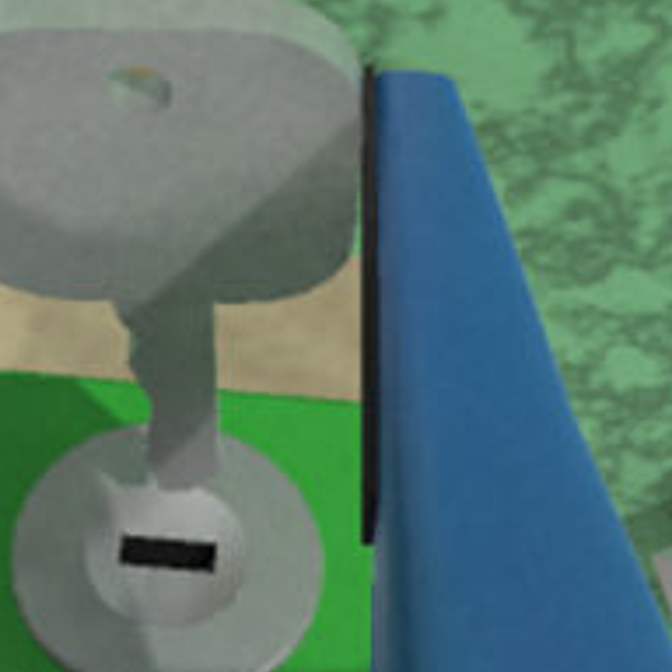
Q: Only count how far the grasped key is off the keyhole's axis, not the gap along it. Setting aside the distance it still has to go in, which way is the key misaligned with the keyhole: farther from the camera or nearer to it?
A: Farther

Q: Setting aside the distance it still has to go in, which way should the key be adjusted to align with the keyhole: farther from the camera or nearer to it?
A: Nearer

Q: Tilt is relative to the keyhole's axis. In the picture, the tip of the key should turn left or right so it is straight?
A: left

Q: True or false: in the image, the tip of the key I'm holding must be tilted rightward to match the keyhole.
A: False
